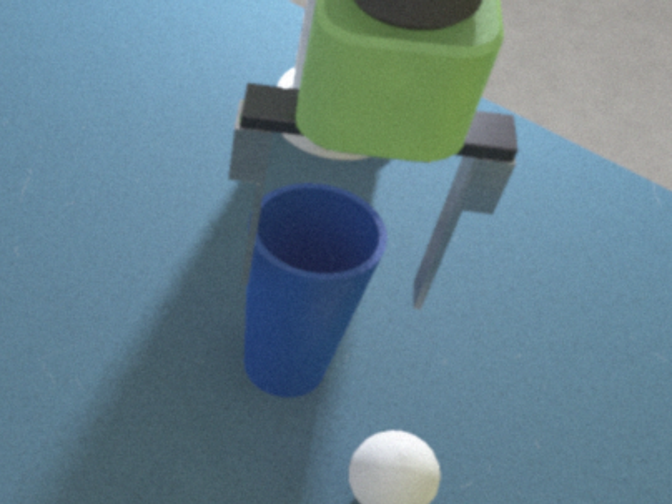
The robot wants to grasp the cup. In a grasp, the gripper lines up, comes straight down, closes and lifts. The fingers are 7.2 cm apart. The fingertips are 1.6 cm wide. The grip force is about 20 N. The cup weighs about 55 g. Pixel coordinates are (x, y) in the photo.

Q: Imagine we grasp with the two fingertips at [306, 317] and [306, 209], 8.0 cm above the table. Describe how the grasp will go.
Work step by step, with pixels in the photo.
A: Way in: clear.
The fingers overlap it by 2.1 cm from their tips.
Width at the pads: 6.2 cm
Once gripped, the pads press on it head-on.
Weight: about 55 g
Center of mass: [298, 305], 0.2 cm horizontally from the middle of where it's gripped
The pads can hold that.
Answer: It's held firmly, and lifts cleanly.
